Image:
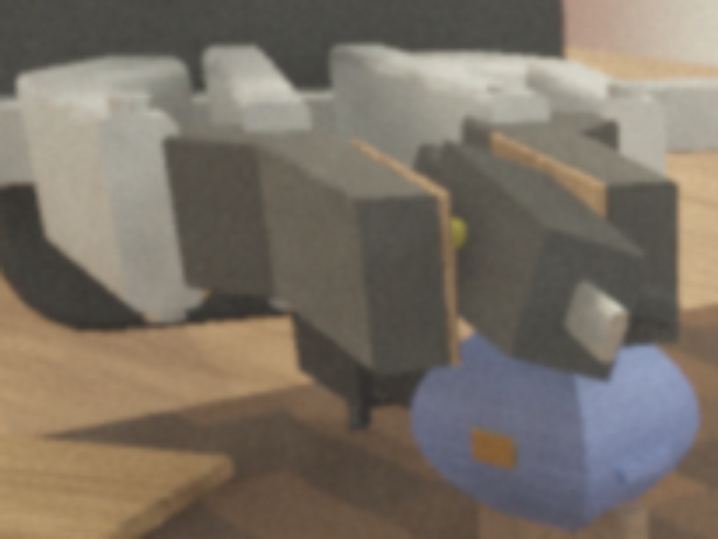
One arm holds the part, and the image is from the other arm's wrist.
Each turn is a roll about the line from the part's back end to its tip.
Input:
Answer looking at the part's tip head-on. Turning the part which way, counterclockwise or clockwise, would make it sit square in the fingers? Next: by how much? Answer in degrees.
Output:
19° counterclockwise
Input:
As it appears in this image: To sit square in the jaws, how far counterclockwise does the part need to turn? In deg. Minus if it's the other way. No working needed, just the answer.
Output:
19
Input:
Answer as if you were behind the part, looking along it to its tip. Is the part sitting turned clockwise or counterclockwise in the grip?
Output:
Counterclockwise
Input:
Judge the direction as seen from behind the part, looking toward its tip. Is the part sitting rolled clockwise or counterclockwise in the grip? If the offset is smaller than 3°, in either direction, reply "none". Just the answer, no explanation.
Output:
Counterclockwise
